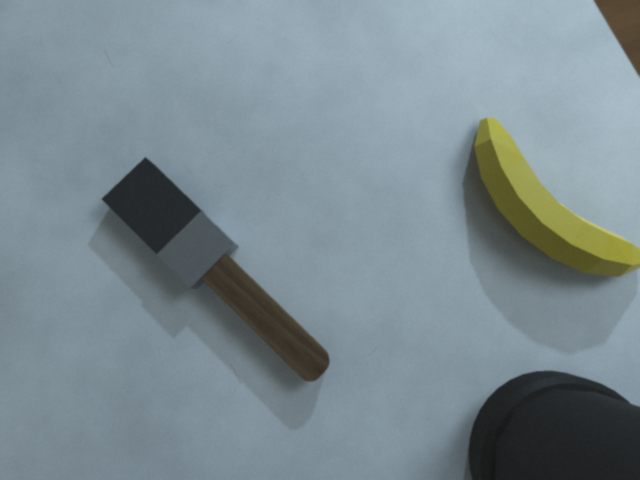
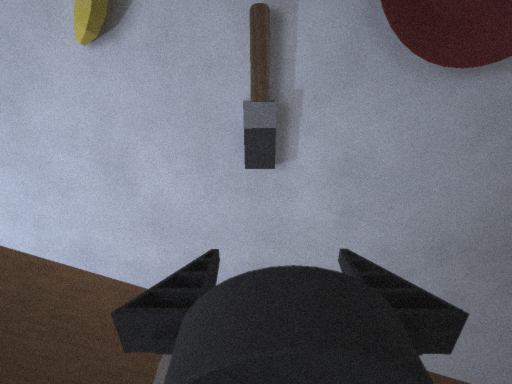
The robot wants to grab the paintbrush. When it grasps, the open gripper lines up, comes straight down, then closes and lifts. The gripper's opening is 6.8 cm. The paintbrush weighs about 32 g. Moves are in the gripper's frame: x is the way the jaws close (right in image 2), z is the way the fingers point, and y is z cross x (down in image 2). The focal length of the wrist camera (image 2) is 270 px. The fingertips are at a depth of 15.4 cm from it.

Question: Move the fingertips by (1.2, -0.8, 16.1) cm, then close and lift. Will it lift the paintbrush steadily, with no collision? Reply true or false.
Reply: false

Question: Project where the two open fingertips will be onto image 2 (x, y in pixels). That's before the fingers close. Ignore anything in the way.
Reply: (250, 154) and (312, 153)

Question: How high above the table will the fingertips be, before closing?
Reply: 0.8 cm

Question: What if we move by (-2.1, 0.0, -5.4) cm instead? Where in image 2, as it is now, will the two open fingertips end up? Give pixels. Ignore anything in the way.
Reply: (147, 342) and (320, 343)

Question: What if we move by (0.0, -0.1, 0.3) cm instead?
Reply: (220, 250) and (337, 250)

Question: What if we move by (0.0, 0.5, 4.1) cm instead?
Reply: (227, 223) and (322, 223)

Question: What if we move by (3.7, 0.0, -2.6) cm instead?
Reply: (288, 288) and (430, 288)
